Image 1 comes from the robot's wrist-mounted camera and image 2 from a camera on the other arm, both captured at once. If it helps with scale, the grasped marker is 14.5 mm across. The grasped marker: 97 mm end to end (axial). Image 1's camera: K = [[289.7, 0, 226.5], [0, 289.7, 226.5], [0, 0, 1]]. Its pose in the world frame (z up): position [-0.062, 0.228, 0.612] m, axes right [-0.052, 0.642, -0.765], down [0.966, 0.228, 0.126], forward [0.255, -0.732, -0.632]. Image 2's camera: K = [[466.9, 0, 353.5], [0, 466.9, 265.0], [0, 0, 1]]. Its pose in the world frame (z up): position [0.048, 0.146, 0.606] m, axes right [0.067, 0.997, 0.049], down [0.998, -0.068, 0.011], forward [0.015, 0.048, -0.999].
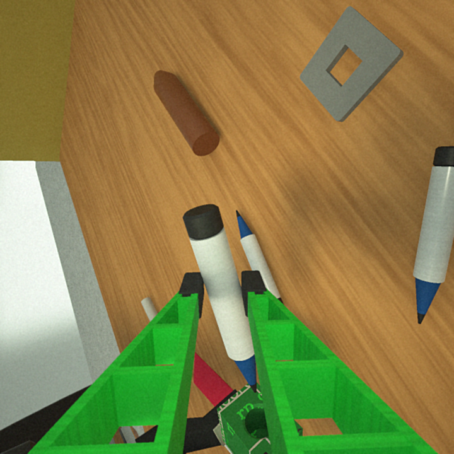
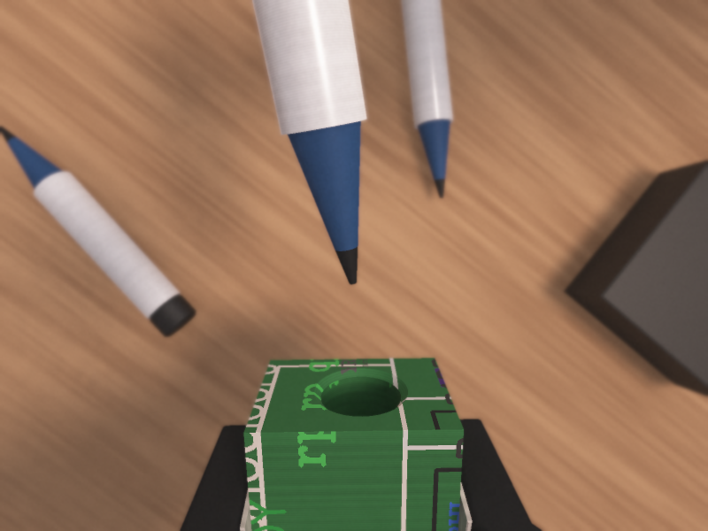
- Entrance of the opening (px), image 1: [259, 420]
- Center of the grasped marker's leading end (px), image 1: [255, 391]
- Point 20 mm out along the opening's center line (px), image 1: [257, 396]
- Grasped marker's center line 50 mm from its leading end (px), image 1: [230, 309]
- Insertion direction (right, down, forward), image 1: [0.11, 0.90, 0.43]
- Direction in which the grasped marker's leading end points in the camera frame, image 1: [0.25, 0.91, 0.34]
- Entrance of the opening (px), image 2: [360, 390]
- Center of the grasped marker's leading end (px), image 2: [353, 283]
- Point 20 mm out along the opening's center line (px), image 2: [360, 293]
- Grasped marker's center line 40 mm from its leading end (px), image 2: [309, 49]
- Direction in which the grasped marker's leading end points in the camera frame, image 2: [0.17, 0.94, 0.31]
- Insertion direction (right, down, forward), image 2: [0.01, 0.97, 0.25]
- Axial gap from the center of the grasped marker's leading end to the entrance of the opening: 22 mm
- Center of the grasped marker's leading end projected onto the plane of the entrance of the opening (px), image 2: [354, 390]
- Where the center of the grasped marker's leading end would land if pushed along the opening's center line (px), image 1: [258, 418]
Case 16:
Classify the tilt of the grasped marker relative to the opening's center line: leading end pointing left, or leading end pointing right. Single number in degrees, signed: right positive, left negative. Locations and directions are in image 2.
9
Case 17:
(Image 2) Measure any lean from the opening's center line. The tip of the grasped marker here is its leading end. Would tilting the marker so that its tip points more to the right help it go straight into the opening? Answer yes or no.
no
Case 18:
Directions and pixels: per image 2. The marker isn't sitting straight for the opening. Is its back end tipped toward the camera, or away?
Toward
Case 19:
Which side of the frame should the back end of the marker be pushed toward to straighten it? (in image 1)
Right
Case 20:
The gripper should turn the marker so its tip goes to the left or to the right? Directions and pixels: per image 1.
So the tip goes to the left.
